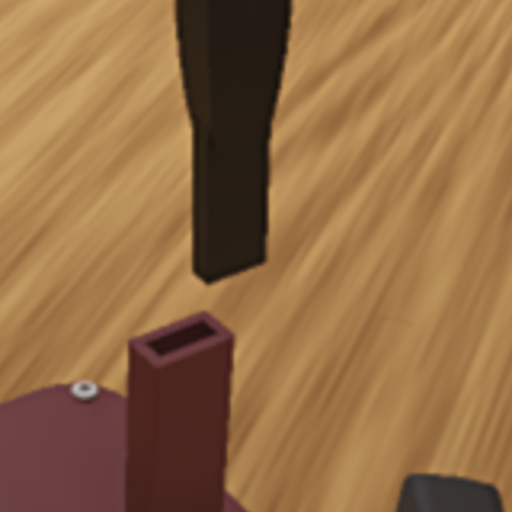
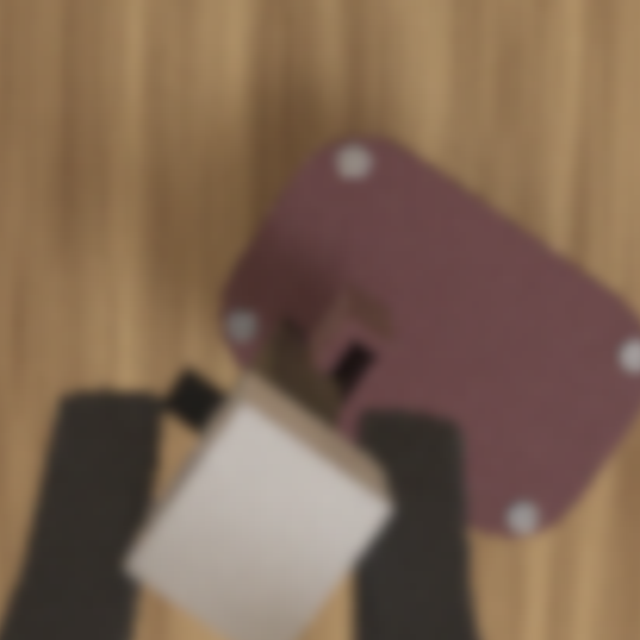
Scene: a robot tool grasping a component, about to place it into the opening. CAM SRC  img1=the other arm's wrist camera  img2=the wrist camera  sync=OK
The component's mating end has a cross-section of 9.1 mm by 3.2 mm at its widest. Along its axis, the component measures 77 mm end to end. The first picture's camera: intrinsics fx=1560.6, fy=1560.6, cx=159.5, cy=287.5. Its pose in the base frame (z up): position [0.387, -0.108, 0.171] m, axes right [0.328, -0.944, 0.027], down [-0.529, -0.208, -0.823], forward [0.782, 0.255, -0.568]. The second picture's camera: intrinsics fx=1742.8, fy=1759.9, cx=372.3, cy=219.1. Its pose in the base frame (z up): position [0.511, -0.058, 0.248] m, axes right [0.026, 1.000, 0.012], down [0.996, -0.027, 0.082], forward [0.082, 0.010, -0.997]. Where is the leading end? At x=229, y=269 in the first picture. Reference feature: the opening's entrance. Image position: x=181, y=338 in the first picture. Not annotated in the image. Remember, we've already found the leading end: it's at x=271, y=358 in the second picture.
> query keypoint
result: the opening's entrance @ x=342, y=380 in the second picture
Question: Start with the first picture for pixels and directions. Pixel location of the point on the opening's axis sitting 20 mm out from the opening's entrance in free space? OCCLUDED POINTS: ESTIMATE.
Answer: x=187, y=209
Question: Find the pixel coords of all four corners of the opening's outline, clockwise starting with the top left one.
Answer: x=144, y=342, x=202, y=319, x=219, y=333, x=160, y=357
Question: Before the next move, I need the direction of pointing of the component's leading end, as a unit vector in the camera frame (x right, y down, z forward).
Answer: [0.01, 0.82, 0.57]
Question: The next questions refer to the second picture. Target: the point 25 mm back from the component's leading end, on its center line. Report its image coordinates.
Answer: x=268, y=398
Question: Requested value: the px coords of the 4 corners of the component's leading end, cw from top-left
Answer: x=283, y=317, x=307, y=333, x=259, y=400, x=236, y=383
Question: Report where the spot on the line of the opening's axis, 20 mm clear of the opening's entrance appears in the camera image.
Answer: x=341, y=413
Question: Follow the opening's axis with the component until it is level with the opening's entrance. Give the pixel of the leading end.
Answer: x=278, y=335
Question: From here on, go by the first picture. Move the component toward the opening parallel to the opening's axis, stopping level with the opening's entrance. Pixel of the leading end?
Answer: x=222, y=373
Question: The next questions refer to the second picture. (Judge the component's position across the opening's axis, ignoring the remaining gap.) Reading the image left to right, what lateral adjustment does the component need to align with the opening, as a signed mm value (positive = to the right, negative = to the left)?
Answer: +7 mm
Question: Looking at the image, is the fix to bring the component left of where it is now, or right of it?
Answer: The fix is to bring it right.
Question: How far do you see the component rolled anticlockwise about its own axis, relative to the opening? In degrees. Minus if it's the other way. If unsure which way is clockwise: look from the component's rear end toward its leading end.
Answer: -2
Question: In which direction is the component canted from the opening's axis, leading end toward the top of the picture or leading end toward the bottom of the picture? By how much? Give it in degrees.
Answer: 1° down
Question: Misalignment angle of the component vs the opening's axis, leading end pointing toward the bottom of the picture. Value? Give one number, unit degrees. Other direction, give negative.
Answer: 1
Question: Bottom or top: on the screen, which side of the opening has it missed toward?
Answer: top
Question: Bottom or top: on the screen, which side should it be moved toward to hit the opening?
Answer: bottom
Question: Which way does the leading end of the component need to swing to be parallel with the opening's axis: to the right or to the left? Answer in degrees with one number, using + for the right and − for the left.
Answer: 2
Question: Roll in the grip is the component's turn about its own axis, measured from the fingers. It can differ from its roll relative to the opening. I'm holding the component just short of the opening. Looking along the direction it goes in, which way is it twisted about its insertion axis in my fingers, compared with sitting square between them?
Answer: Clockwise
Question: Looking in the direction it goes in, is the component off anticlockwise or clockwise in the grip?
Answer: clockwise
